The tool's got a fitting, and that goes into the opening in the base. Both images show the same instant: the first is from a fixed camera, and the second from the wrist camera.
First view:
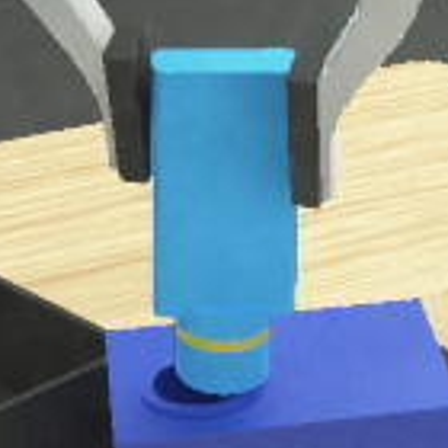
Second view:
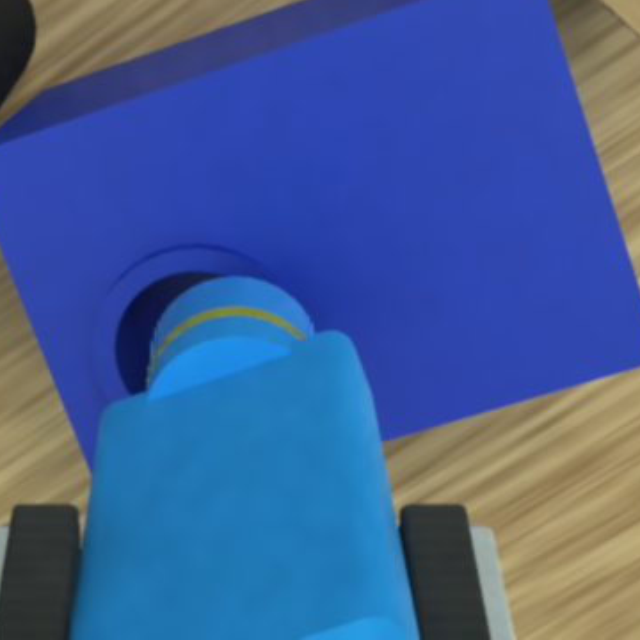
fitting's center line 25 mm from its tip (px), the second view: [236, 439]
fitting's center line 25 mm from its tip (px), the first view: [224, 274]
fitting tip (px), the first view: [223, 369]
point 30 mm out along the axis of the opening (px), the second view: [167, 446]
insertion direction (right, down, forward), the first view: [0.03, 0.86, 0.51]
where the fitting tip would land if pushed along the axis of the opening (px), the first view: [224, 379]
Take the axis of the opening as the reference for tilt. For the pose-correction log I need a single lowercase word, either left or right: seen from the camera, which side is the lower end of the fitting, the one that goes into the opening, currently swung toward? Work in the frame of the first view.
left
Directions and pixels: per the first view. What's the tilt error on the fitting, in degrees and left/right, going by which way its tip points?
5° left
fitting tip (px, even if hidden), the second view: [234, 352]
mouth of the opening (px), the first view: [201, 380]
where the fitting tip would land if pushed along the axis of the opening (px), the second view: [236, 345]
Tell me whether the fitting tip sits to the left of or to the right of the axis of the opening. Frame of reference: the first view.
right
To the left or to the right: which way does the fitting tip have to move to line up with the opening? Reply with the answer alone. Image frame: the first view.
left
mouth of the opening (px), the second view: [198, 352]
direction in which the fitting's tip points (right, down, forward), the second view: [0.00, -0.27, 0.96]
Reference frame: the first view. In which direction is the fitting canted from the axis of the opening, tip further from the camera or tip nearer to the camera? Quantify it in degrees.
4 deg further
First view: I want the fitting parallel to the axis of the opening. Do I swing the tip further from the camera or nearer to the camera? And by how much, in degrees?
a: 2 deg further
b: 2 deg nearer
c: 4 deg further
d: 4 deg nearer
d
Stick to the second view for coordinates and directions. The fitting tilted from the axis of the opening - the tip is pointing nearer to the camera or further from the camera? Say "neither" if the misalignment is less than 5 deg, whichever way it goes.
neither
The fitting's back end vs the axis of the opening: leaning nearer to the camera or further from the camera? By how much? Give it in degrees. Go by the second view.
1 deg further
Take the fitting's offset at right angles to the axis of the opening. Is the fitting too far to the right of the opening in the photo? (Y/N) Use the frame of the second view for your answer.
Y
